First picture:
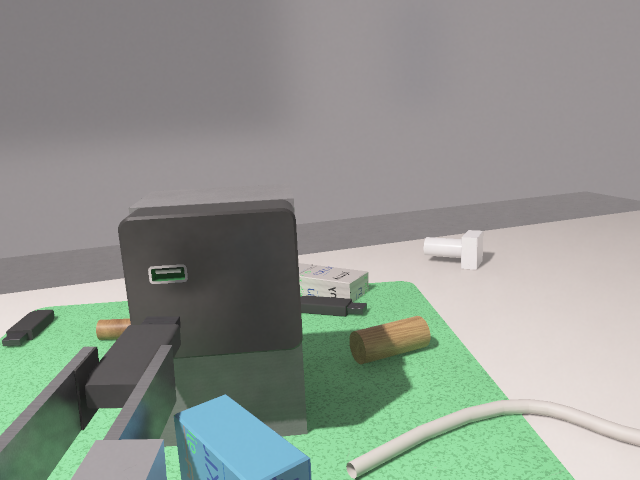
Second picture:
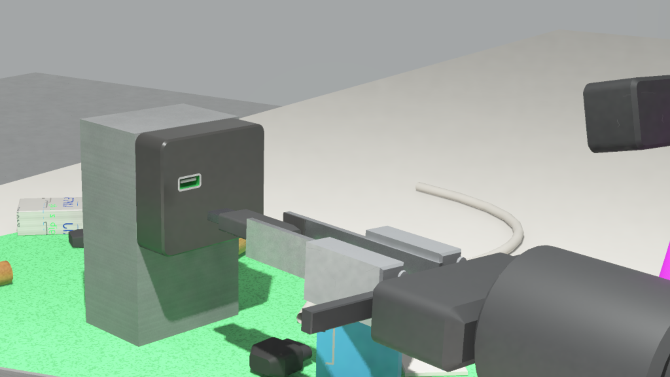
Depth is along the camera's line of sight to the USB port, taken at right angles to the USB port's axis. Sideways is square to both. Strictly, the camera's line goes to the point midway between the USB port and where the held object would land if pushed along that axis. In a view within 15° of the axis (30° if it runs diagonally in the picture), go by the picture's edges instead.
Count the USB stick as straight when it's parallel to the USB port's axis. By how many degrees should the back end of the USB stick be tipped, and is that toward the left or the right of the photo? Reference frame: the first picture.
3.2°, toward the right.
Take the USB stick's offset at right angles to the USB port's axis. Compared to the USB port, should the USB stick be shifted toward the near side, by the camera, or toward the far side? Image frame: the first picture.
Toward the near side, 9.6 mm.
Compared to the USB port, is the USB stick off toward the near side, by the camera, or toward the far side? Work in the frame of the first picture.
Toward the far side, 9.6 mm.
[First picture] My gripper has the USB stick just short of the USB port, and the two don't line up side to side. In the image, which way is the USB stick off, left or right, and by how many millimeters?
Right, 7.0 mm
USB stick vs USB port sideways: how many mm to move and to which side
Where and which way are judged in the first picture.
7.0 mm, left
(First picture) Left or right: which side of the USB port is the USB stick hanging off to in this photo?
right
